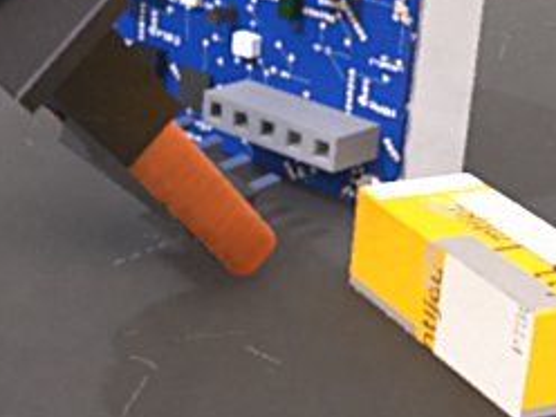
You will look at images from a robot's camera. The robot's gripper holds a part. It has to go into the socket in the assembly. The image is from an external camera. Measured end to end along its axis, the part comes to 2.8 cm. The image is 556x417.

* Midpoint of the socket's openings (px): (266, 130)
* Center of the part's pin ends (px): (218, 141)
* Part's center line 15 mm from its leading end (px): (173, 159)
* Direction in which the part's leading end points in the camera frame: [0.67, -0.33, 0.66]
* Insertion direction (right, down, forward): [0.76, -0.28, 0.59]
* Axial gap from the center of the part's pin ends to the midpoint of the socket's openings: 15.5 mm
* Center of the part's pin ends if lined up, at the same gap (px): (216, 145)
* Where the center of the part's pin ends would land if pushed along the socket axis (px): (268, 126)
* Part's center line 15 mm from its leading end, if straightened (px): (166, 156)
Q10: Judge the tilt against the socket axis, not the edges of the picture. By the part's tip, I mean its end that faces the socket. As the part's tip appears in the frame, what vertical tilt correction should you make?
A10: Tip tilted down
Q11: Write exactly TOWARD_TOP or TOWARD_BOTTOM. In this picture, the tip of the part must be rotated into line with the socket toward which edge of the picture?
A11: TOWARD_BOTTOM
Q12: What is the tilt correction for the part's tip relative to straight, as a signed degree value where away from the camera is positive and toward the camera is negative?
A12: -6°
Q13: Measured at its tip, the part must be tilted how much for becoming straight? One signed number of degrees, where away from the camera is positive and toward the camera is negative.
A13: -6°
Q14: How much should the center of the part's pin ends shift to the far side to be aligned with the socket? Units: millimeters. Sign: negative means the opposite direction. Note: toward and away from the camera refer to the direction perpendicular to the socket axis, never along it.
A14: +0.9
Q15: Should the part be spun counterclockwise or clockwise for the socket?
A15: Counterclockwise
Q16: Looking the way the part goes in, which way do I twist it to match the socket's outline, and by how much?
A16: Counterclockwise, 18°
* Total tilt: 7 degrees
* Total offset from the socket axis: 1.1 mm
